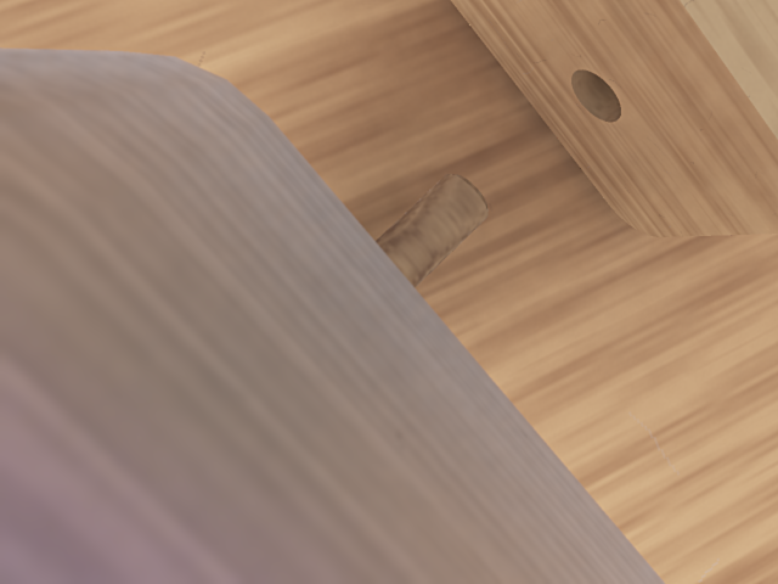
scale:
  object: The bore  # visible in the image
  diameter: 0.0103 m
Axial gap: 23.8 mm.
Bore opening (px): (595, 96)
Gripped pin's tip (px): (469, 193)
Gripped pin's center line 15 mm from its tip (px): (405, 254)
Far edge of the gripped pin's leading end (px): (463, 199)
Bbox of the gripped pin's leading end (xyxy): [451, 174, 487, 212]
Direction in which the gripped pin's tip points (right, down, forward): [0.70, -0.68, 0.20]
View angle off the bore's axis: 61 deg
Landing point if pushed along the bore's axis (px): (569, 101)

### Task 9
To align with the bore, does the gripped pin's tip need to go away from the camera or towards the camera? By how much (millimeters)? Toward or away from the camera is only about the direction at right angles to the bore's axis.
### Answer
Towards, 7.6 mm

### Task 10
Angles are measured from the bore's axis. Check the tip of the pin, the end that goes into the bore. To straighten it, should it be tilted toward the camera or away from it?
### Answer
Toward the camera

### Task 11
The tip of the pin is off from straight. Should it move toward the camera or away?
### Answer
toward
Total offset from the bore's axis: 7.9 mm
